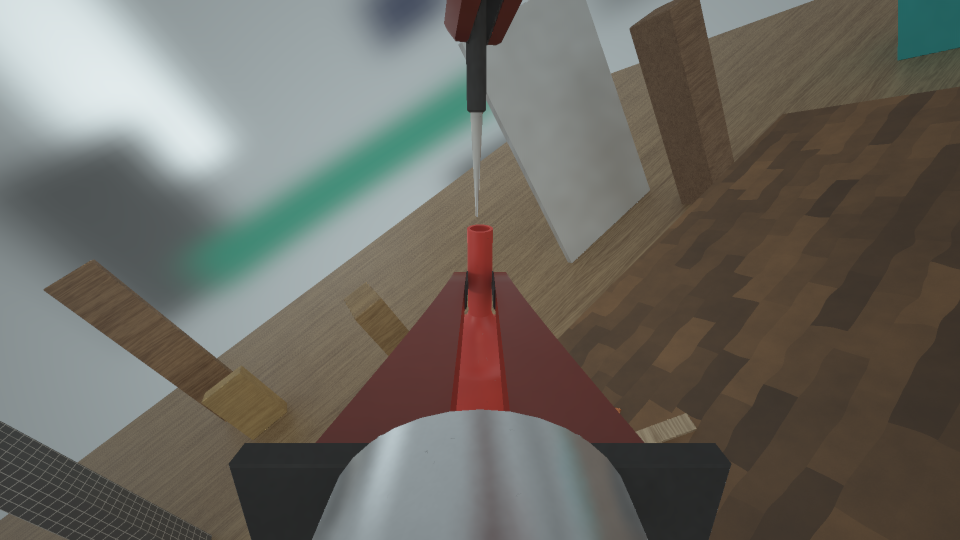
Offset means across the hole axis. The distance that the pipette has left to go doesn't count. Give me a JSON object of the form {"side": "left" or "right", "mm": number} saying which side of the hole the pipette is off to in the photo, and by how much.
{"side": "left", "mm": 1.5}

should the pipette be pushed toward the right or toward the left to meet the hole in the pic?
toward the right
